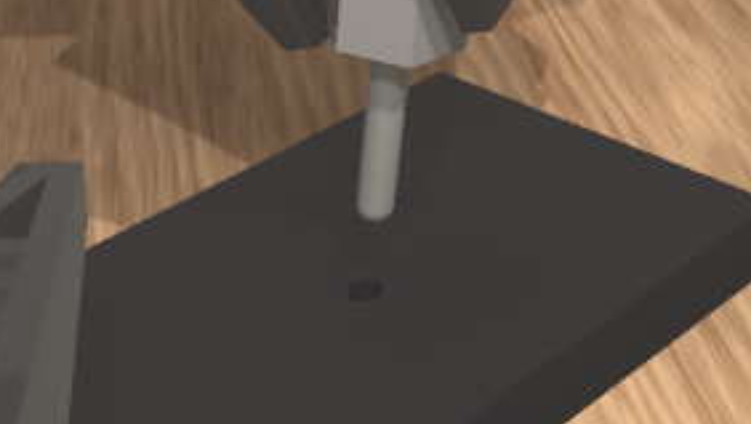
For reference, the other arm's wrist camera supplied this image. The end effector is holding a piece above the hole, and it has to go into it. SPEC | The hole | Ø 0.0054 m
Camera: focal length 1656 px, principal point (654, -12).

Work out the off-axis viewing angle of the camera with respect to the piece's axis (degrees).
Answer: 55.5
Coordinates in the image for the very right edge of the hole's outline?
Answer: (384, 287)
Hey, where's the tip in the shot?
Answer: (373, 217)
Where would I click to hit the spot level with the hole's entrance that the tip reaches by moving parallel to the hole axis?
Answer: (382, 287)
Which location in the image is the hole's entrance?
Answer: (365, 290)
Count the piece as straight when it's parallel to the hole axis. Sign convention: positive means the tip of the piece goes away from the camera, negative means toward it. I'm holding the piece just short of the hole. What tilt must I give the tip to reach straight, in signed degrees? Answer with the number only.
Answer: -4.1
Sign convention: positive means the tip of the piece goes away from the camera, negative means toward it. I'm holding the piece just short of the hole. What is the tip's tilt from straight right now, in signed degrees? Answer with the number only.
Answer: 4.1
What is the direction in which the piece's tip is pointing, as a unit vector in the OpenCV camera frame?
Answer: [-0.16, 0.89, 0.43]
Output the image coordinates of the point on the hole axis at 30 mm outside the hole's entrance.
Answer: (341, 97)
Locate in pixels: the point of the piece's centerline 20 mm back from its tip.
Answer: (387, 90)
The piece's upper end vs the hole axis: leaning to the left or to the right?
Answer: Right
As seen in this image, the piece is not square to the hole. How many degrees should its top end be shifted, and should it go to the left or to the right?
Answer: 10.7 degrees, to the left
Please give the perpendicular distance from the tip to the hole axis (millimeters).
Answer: 2.3
